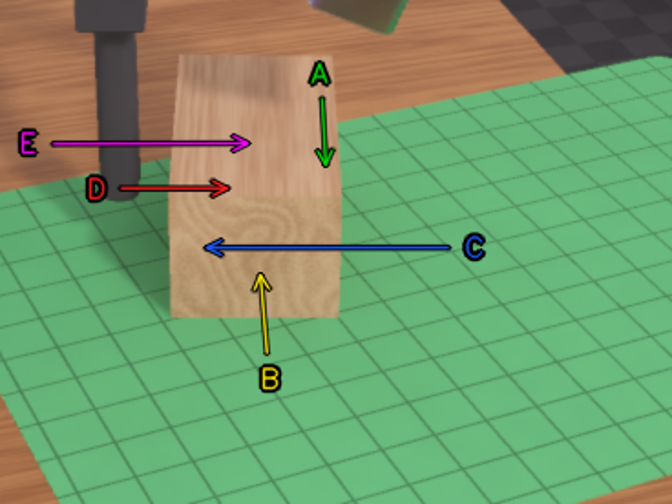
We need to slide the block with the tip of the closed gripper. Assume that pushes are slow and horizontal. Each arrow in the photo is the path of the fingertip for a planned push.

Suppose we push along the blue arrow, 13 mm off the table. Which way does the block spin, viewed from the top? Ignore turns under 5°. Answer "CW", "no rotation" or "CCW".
CW

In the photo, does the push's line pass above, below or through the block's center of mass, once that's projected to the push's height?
Below it

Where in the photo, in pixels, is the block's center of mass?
(255, 180)

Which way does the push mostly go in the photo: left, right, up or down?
left

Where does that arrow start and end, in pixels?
From (448, 247) to (206, 247)
